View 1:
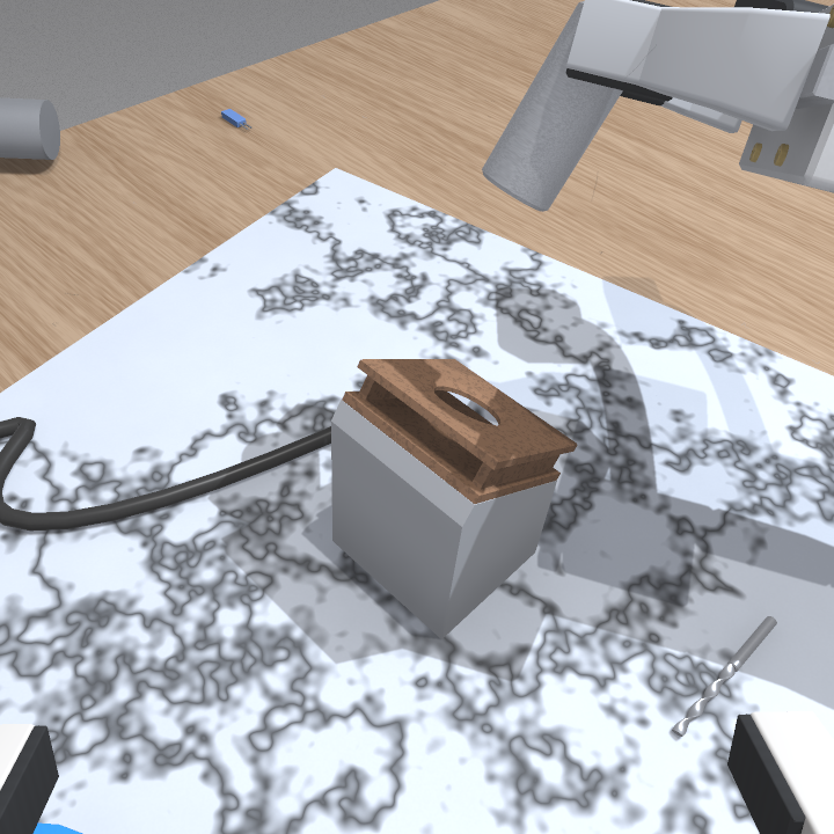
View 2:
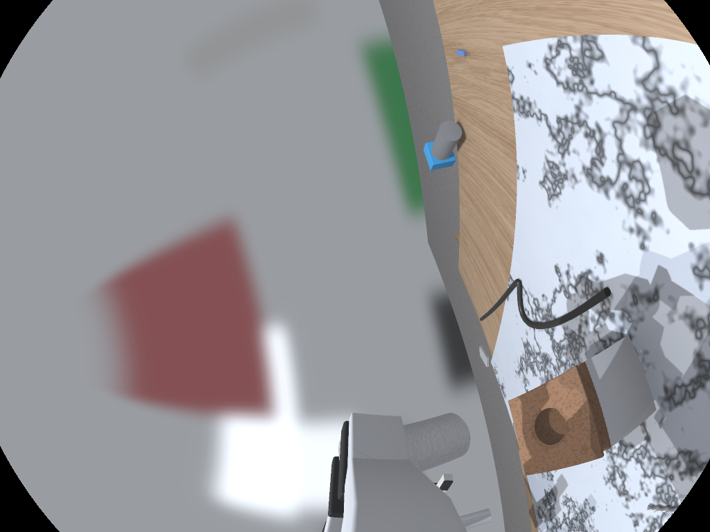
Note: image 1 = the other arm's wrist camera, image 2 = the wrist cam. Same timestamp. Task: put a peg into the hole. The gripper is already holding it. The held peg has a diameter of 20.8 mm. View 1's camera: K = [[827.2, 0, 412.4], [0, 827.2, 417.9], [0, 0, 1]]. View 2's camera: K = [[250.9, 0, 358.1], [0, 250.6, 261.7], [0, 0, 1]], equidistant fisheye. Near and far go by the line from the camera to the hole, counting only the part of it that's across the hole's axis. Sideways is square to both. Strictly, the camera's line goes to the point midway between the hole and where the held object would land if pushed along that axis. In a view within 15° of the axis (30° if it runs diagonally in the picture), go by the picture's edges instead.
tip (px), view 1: (513, 192)
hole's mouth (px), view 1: (469, 401)
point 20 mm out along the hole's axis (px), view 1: (501, 341)
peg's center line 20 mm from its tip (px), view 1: (554, 123)
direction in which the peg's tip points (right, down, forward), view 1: [-0.49, 0.78, 0.38]
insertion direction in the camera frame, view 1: [-0.42, 0.84, 0.35]
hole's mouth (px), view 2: (548, 427)
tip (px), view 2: (455, 434)
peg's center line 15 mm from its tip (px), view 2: (425, 444)
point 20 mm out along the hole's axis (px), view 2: (527, 439)
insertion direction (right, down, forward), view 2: [0.96, 0.13, 0.26]
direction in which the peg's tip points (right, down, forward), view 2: [0.94, 0.07, 0.33]
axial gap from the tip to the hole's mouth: 57.2 mm
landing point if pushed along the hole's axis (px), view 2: (533, 407)
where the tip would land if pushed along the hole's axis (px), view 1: (421, 376)

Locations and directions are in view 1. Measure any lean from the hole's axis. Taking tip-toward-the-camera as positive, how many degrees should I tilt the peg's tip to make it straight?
2.0 degrees

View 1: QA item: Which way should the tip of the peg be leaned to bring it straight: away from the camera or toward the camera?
The tip should be leaned 2.0° toward the camera.

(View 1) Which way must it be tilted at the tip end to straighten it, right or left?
right

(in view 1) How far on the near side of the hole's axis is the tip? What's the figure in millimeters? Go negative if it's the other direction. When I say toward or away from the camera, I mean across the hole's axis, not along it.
-0.7
